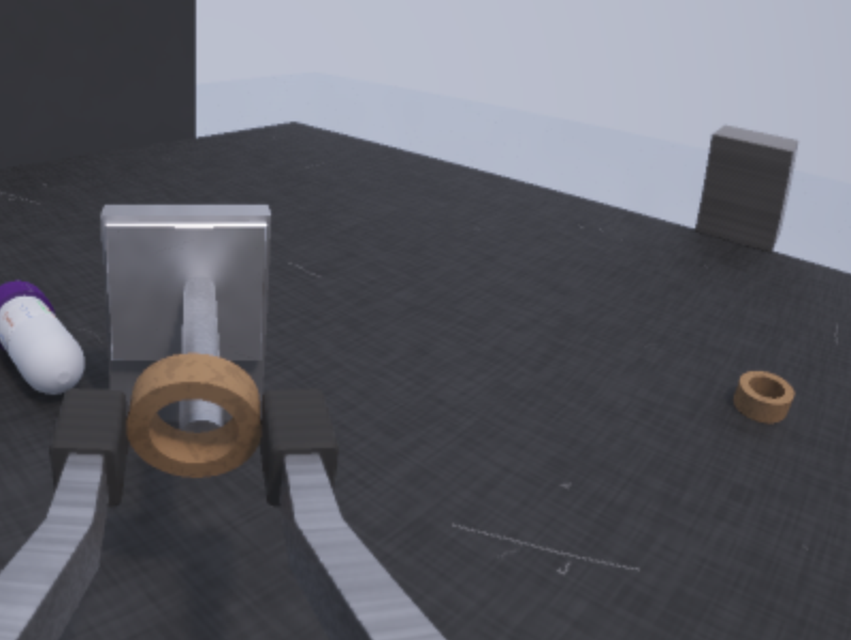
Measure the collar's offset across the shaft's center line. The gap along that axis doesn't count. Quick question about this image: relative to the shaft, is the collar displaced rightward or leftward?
It's displaced leftward.
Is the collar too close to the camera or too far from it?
Too close
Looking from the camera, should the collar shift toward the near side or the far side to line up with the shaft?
Far side
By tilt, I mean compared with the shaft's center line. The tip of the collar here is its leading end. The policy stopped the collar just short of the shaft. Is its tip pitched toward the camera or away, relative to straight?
Its tip is pitched toward the camera.
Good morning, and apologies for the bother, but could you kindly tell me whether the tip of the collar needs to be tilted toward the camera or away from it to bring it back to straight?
Away
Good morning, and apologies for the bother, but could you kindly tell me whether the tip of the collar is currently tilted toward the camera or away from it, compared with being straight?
Toward
